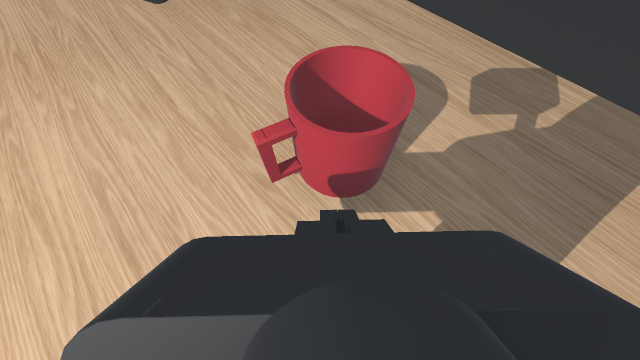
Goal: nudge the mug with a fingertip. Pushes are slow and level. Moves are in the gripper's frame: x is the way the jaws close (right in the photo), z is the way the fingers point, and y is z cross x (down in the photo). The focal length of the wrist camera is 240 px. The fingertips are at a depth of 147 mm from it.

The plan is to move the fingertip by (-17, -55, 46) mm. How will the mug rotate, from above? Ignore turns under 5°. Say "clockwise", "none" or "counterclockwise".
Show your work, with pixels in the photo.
The push goes from (337, 226) to (309, 133).
In the photo, it goes mostly up.
The center of mass is at (337, 136). Projected to the push's height, it's at (338, 122).
The push's line passes left of the center of mass.
Pushing up, left of the center of mass, turns it clockwise.
Answer: clockwise
